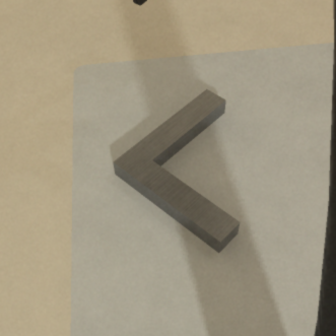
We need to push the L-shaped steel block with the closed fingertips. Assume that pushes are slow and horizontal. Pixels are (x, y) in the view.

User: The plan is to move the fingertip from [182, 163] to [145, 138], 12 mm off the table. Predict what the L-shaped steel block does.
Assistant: It slides along with almost no turn.

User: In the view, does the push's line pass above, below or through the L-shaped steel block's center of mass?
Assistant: Through it

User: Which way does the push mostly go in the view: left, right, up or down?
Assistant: left
